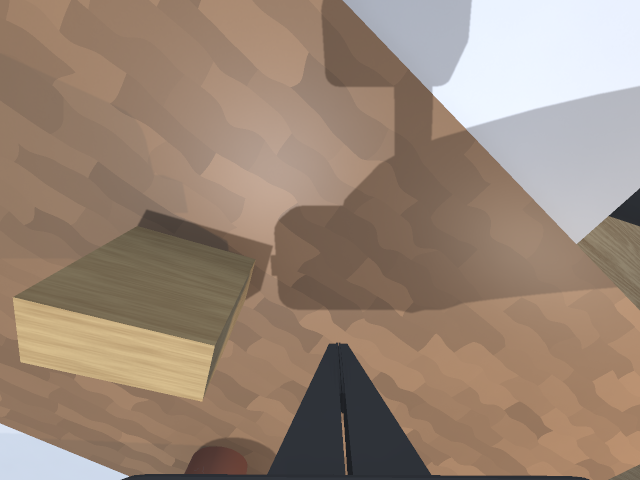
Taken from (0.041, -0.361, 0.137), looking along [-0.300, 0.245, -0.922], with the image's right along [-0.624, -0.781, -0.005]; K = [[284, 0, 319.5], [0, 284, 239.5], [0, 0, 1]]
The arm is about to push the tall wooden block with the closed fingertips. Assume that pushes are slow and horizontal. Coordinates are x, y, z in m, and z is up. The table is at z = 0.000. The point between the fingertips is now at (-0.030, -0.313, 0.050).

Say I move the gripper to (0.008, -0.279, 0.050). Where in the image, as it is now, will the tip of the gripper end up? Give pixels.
(207, 335)

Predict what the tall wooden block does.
It slides along with almost no turn.

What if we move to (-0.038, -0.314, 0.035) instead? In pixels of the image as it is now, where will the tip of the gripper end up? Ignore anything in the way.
(347, 337)

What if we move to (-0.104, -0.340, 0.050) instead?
(483, 423)
